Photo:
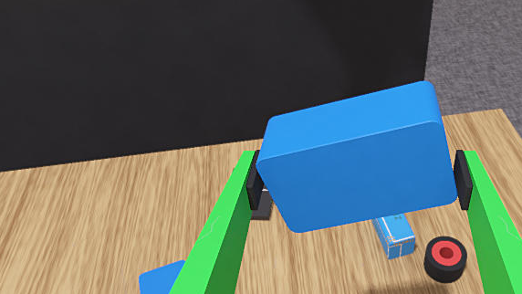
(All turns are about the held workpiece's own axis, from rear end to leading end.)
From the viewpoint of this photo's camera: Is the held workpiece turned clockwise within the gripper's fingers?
No
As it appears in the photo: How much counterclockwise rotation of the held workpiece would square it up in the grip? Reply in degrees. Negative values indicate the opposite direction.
-15.6
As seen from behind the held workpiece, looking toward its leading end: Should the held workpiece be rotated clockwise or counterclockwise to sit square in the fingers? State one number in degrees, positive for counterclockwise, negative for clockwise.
-15.6
